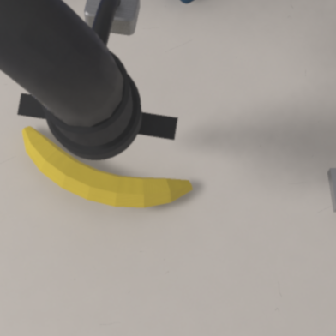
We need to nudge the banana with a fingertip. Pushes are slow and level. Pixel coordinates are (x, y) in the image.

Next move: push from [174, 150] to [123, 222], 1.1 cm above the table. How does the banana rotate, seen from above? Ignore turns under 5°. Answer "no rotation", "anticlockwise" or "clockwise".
clockwise
